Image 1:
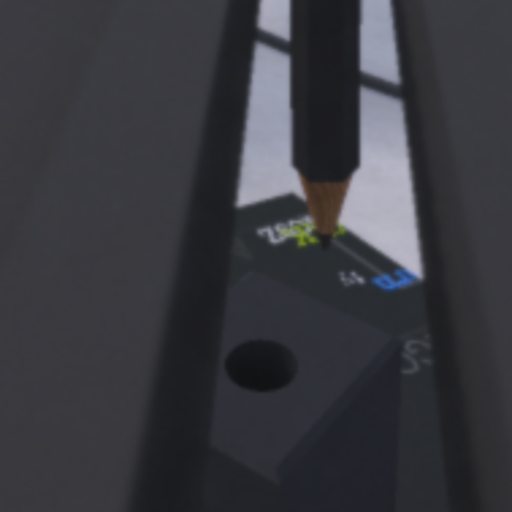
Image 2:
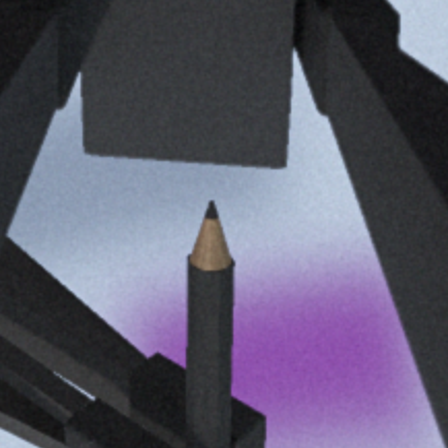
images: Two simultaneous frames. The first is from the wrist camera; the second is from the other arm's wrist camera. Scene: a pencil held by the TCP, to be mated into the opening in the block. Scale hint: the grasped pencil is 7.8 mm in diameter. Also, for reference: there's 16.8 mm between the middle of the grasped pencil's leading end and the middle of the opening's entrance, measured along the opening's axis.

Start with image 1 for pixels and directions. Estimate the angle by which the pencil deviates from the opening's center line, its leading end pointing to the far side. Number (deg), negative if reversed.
-1
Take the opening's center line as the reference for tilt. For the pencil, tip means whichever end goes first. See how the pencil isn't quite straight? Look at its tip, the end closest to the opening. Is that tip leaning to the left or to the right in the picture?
Right
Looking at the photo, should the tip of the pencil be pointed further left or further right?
It should be pointed further left.
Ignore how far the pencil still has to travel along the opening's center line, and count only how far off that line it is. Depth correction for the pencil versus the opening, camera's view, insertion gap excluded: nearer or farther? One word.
farther
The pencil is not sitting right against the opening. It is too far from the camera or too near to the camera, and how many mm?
Too near to the camera, by 0.9 mm.
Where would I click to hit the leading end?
(325, 248)
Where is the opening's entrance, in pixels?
(261, 365)
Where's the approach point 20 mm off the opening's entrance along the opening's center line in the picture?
(264, 216)
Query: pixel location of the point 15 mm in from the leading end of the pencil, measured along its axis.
(325, 129)
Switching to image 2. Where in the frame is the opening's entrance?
(187, 124)
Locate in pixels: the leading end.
(211, 201)
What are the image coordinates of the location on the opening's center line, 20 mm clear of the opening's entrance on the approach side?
(187, 241)
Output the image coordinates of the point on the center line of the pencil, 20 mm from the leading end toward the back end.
(210, 308)
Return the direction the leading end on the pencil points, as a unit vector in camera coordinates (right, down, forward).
[0.00, -0.95, -0.31]
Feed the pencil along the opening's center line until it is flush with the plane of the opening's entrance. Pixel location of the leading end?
(212, 105)
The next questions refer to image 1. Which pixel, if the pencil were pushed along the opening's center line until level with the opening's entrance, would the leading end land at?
(321, 373)
